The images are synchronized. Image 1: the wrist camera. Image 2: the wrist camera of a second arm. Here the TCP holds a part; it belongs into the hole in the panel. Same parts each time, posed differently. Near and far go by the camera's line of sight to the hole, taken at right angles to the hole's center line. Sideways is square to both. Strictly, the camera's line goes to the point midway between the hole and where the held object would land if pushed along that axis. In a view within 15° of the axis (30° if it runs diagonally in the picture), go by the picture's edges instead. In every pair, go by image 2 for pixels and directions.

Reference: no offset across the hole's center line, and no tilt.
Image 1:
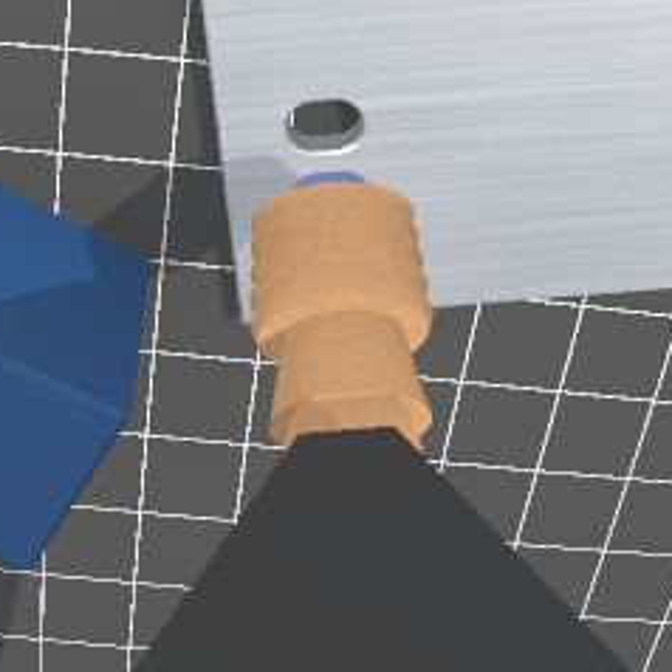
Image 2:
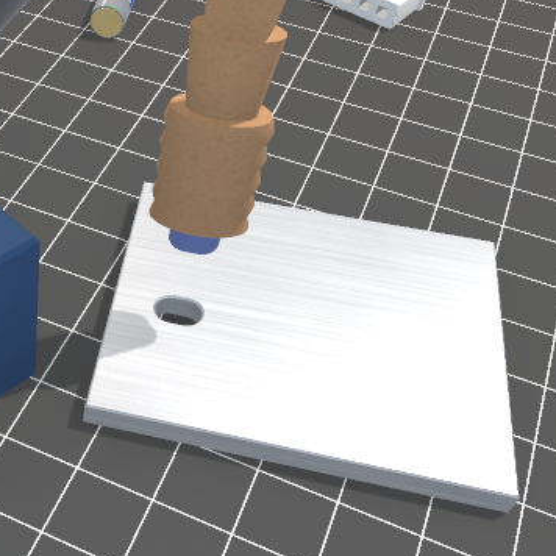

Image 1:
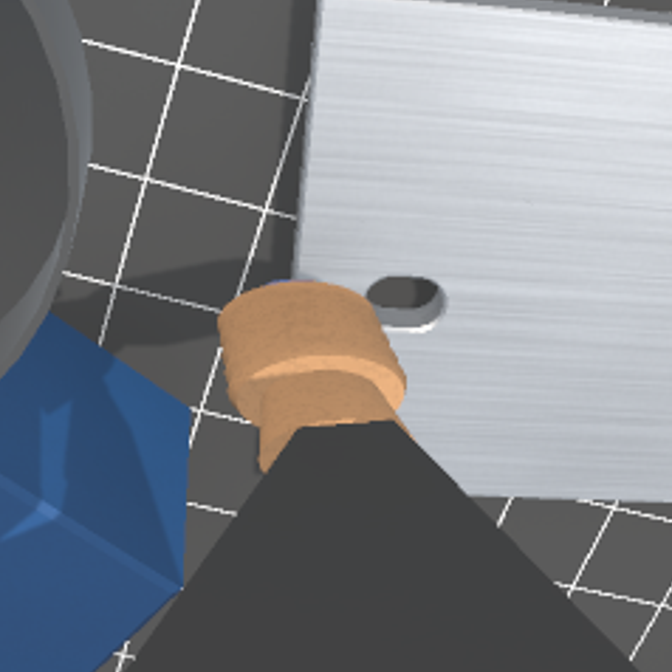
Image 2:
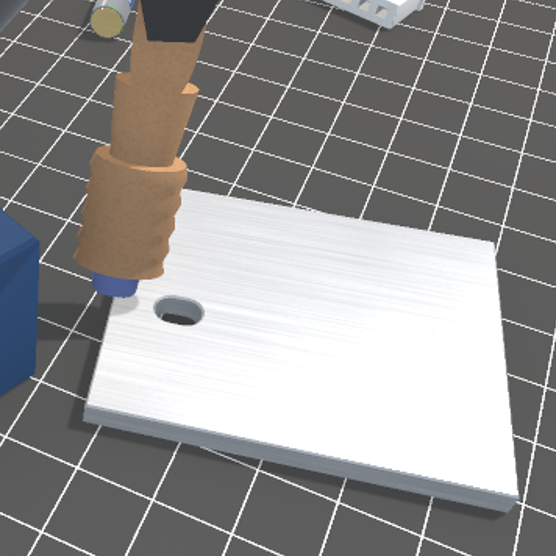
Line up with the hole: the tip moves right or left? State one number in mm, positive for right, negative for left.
14.6
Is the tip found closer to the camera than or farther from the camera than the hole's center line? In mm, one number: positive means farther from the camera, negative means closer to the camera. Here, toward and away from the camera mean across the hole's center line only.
1.1
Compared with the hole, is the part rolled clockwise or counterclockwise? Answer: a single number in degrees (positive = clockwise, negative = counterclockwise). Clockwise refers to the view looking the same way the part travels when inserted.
-4.7
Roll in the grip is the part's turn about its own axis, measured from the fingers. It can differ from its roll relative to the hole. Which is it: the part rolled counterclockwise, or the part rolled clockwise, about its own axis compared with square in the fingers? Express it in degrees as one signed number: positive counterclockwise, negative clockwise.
-5.8
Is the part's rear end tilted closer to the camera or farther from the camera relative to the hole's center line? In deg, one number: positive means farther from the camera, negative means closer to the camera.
10.9
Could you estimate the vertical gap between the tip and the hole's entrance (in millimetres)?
2.8

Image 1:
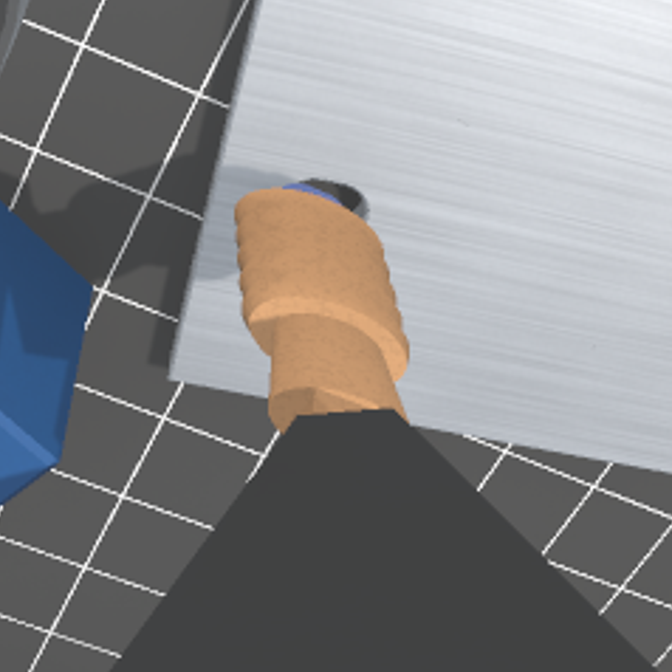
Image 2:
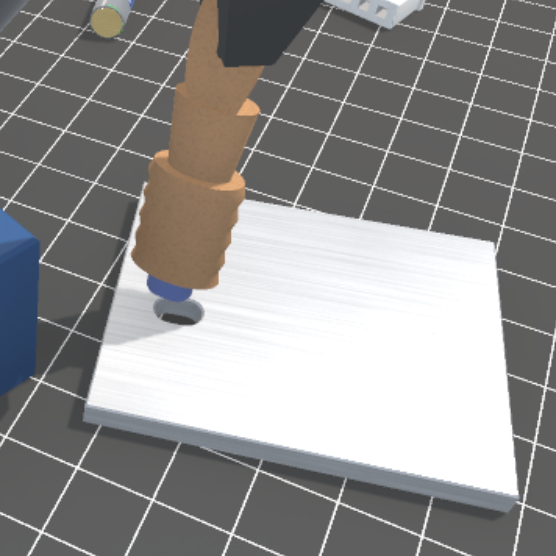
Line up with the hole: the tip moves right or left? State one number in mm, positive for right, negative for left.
3.0
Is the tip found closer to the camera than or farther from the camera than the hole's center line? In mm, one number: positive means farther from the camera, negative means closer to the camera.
1.4
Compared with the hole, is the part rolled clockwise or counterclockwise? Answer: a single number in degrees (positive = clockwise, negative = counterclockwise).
12.9
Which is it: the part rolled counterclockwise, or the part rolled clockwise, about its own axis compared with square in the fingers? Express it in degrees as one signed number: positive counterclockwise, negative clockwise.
-31.7
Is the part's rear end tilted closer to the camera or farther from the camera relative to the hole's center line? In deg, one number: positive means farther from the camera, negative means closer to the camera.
2.6
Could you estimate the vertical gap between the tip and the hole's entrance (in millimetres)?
4.7

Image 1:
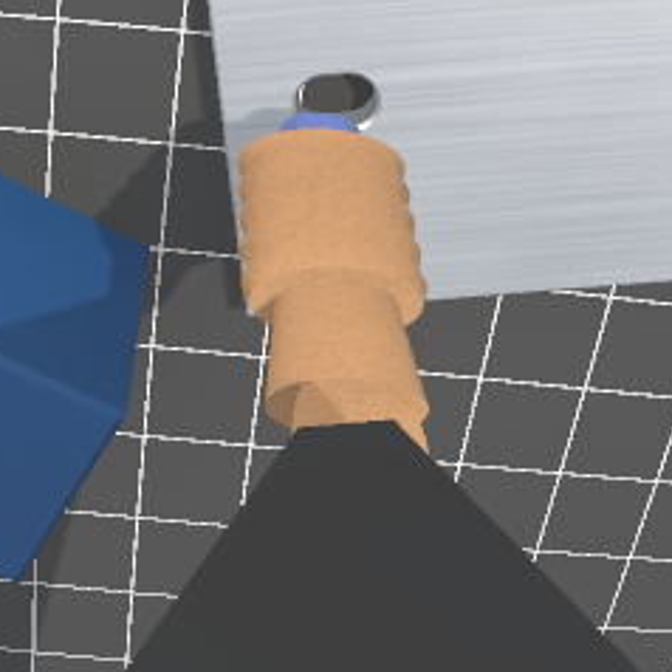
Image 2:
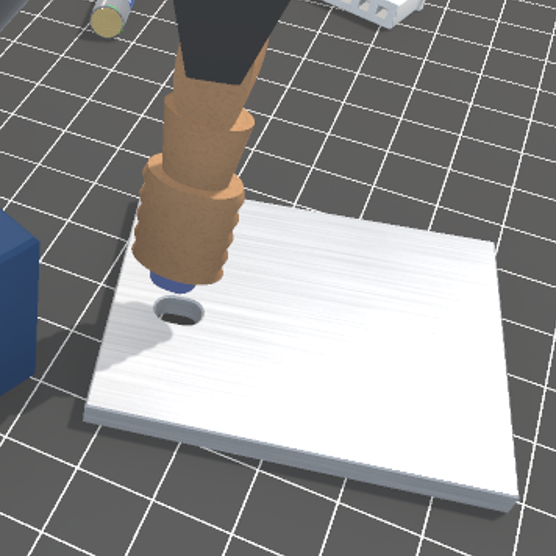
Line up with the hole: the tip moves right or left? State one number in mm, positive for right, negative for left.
2.5
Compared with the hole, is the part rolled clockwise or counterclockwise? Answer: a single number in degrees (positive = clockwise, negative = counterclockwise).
10.5
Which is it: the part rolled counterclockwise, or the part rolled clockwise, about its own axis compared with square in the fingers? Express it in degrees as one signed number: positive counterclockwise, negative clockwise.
-10.5
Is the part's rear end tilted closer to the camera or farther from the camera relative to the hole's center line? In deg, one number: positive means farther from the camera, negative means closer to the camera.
-7.8
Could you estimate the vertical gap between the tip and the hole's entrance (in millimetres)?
9.3

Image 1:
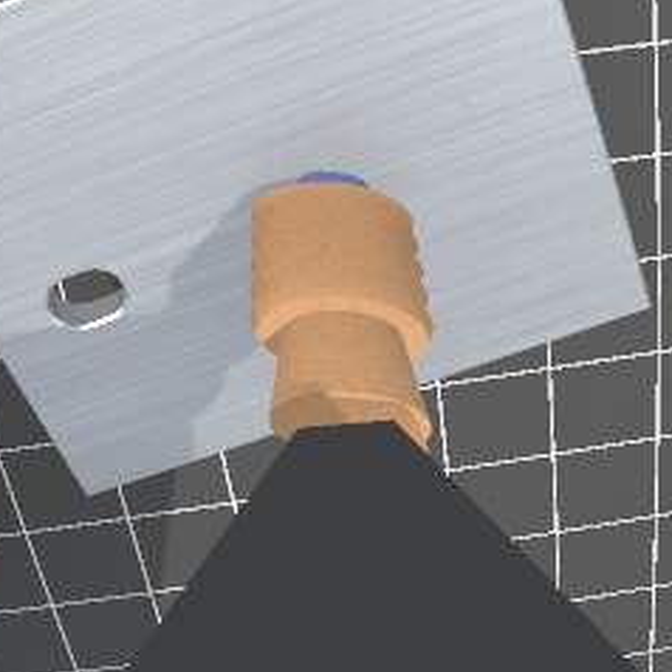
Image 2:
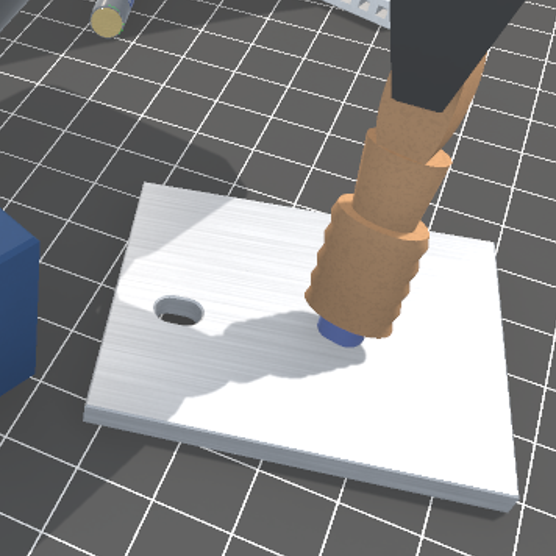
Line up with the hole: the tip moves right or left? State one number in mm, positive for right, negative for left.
-33.4
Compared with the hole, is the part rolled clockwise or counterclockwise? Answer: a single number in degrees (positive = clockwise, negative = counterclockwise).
27.5
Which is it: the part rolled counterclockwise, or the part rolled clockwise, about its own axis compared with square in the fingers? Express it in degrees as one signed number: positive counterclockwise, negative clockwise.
-11.6
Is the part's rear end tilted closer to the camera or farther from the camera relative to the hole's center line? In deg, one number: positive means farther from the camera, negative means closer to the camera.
2.7
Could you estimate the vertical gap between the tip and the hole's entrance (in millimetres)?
0.4
